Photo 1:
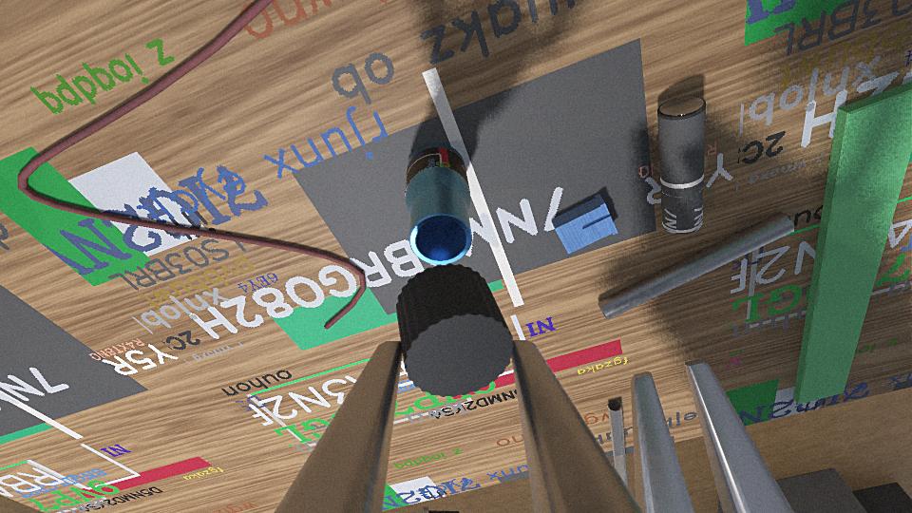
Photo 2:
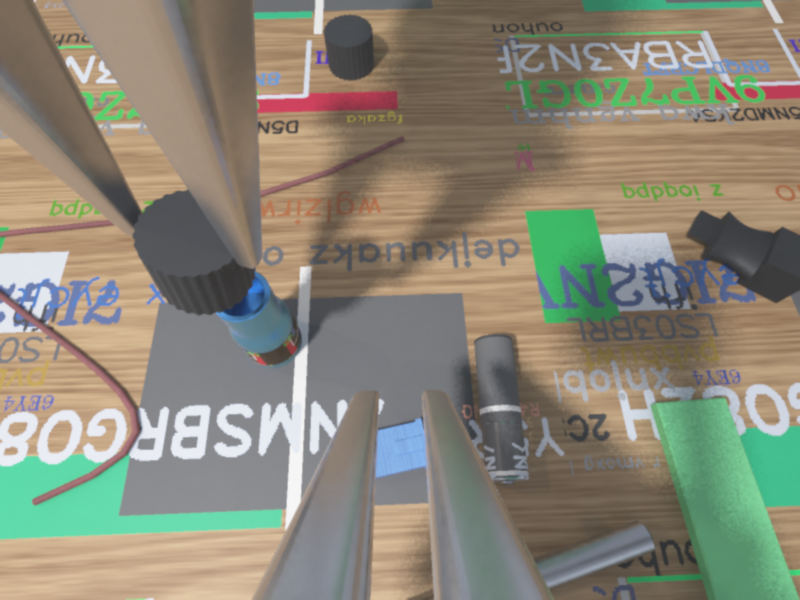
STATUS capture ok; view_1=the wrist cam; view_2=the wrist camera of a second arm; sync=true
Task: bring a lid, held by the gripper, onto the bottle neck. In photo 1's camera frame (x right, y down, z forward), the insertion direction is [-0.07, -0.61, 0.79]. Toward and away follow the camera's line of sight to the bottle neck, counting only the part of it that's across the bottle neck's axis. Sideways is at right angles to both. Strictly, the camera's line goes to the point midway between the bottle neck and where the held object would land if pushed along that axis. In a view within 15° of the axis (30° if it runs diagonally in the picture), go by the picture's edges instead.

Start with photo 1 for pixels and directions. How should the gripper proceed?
Tilt the lid's back end 8 deg left and 6 deg to the far side, pivoting on its leading end. Shift the lid 4 mm to the near side. Then guide it straight on.
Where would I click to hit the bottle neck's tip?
[440, 240]
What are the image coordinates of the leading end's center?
[444, 303]
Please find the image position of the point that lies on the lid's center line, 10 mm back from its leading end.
[452, 329]
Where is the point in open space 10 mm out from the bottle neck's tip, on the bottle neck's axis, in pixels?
[442, 262]
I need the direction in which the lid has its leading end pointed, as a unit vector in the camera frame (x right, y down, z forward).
[-0.21, -0.52, 0.83]
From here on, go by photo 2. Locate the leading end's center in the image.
[207, 273]
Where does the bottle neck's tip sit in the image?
[240, 294]
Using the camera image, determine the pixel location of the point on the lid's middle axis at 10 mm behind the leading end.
[199, 253]
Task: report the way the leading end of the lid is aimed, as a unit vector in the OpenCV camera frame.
[-0.17, 0.45, 0.87]
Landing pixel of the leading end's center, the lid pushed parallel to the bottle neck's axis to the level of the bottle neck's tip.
[233, 306]
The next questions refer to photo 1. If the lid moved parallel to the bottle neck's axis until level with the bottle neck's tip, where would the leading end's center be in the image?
[440, 252]
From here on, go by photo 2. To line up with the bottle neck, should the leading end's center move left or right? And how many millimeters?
4 mm right
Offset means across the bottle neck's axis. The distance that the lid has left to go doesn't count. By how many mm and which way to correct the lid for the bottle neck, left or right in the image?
4 mm right
